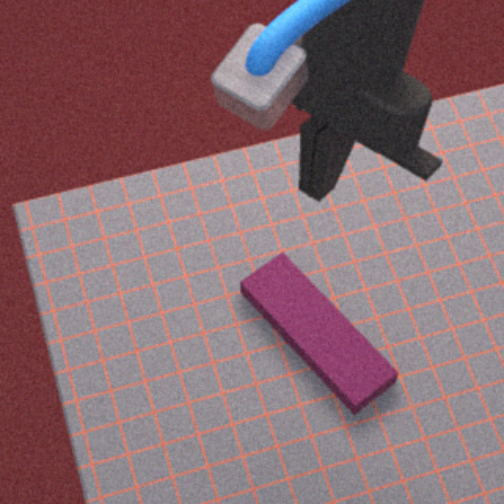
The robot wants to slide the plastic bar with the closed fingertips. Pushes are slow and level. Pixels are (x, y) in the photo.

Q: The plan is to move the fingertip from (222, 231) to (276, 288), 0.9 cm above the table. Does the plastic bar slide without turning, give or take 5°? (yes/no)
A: yes
